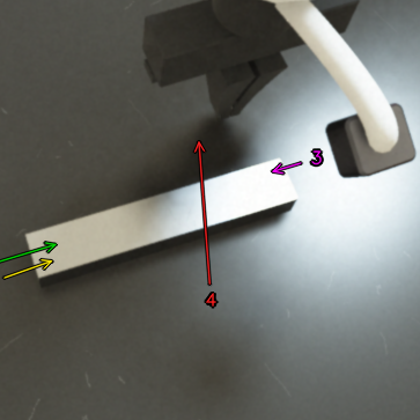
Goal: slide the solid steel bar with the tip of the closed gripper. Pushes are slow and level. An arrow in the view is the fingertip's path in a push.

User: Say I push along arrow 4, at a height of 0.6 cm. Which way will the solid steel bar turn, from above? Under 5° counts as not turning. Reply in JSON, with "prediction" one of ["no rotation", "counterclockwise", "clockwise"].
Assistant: {"prediction": "counterclockwise"}
